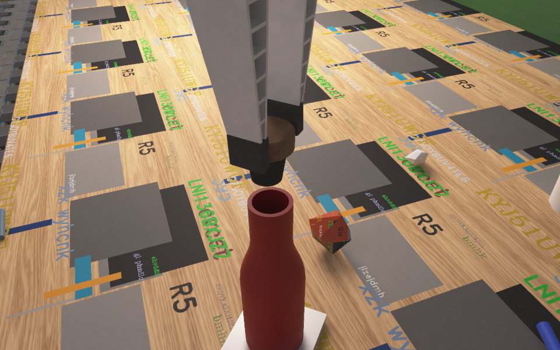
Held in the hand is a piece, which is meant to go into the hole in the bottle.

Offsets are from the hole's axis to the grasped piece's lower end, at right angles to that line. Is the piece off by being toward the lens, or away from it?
Toward the lens, 4 mm.
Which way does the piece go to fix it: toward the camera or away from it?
Away from the camera, 4 mm.
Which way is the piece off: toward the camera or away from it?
Toward the camera, 4 mm.
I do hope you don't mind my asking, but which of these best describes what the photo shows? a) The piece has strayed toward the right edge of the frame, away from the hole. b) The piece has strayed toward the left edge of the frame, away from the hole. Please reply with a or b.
b
